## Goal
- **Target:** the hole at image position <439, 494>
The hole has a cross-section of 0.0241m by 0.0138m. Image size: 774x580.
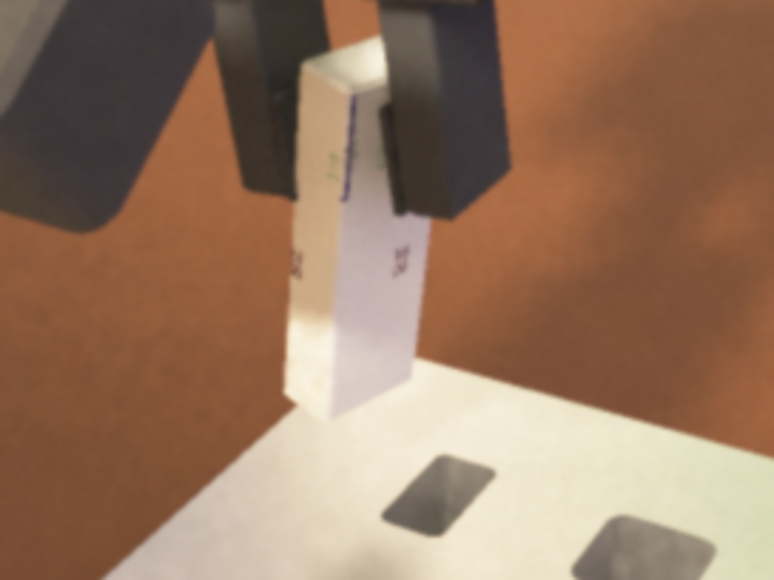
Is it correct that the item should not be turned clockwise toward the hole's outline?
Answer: Yes
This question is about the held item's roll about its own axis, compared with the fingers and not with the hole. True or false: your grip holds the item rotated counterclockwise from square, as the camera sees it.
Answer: False
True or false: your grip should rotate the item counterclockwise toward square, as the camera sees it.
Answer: True
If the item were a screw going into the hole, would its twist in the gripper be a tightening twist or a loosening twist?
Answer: It would be a tightening twist of 15 degrees.
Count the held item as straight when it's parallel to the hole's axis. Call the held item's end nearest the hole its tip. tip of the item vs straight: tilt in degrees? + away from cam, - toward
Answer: +5°
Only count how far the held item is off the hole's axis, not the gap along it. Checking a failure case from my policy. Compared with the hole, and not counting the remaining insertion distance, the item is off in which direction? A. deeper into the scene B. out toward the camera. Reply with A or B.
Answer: A
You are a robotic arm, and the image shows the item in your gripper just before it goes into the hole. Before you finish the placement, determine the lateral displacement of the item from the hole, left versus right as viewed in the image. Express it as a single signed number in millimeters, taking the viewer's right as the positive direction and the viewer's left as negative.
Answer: -15.4 mm
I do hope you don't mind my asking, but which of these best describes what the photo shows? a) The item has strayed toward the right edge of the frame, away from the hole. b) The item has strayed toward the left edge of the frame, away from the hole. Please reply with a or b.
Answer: b
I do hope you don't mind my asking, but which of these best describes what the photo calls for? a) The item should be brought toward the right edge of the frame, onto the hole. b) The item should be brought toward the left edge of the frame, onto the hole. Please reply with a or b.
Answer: a
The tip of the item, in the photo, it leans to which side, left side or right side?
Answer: left
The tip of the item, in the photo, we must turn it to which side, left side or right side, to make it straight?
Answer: right
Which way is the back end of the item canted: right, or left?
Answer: It's canted right.
